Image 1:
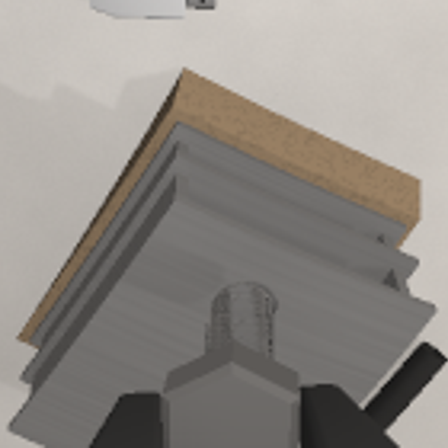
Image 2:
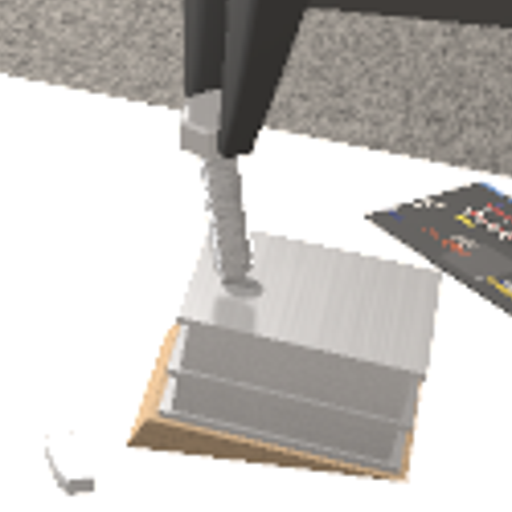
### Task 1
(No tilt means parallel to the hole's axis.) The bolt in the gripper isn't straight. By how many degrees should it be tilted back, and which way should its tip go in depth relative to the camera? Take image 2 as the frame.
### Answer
12.3°, tip toward the camera
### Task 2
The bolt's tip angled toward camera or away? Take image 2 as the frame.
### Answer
away
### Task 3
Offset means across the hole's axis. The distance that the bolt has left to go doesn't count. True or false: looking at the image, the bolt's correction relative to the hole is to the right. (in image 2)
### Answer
True
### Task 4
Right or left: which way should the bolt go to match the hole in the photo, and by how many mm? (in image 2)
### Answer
Right, 4.0 mm
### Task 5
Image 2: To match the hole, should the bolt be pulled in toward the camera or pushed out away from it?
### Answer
Pushed out
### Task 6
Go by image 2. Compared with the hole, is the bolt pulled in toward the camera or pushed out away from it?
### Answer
Pulled in
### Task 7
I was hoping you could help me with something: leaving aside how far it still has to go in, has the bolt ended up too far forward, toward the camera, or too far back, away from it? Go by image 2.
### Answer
forward
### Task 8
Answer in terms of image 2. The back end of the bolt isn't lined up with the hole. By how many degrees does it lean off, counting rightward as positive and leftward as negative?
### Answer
-14.2°
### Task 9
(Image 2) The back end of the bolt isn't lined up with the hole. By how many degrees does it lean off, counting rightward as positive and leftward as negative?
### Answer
-14.2°
